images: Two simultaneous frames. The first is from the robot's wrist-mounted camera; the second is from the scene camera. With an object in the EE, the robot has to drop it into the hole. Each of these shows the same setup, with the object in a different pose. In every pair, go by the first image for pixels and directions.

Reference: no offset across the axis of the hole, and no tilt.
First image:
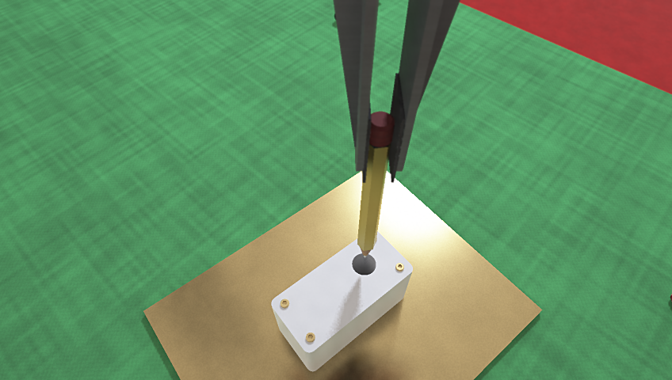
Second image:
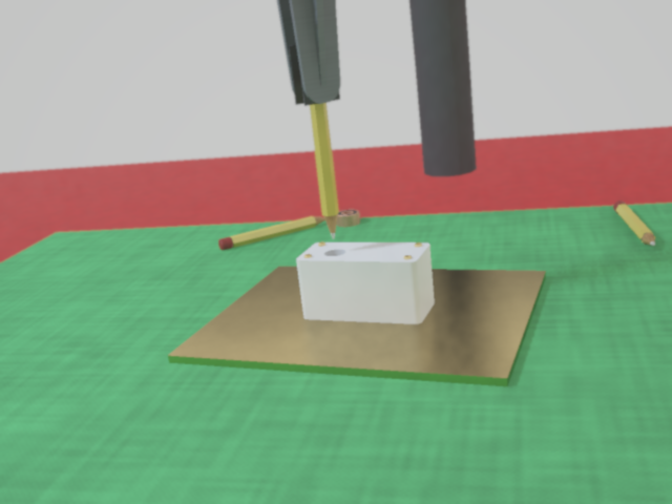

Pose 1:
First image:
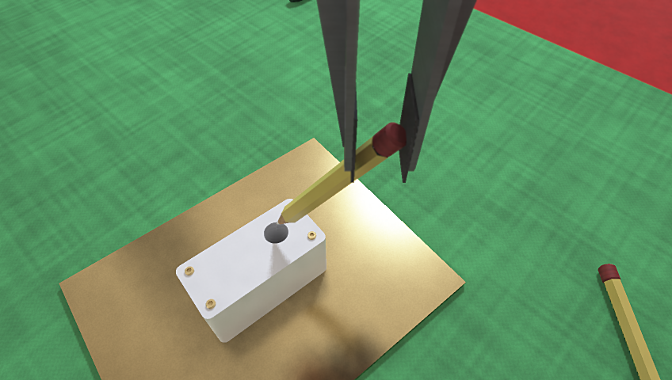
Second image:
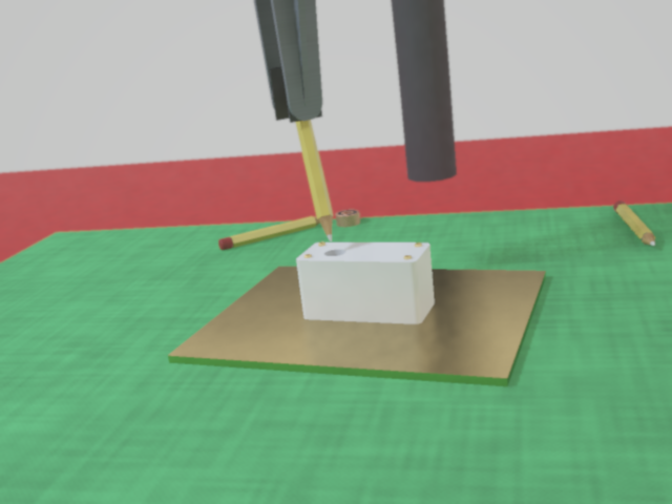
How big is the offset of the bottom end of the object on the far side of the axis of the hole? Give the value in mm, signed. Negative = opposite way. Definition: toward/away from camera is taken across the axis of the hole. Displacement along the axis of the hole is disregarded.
0.7
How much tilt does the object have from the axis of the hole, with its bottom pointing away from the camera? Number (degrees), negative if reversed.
19
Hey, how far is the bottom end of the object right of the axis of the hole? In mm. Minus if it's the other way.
1.5
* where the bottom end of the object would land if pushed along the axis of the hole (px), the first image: (278, 230)
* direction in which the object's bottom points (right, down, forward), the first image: [-0.52, 0.37, 0.77]

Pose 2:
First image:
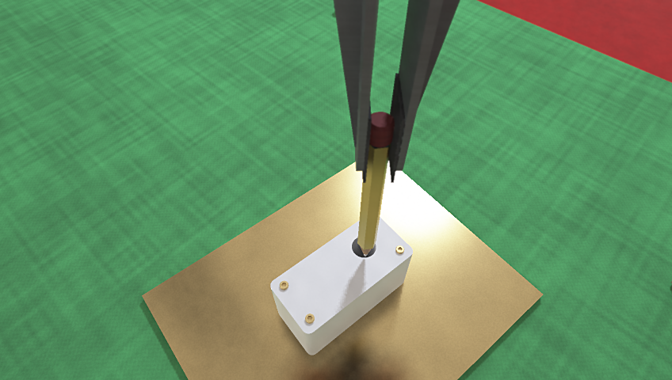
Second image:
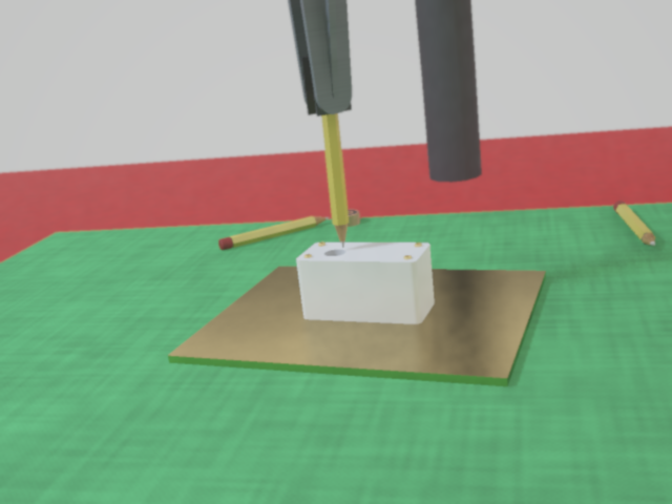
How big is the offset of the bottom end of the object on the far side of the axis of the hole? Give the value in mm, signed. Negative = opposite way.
-5.4
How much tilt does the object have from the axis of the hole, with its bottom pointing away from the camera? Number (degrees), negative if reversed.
1
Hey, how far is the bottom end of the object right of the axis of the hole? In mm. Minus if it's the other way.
1.1
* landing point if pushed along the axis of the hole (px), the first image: (365, 256)
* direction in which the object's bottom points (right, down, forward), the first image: [0.00, 0.59, 0.81]
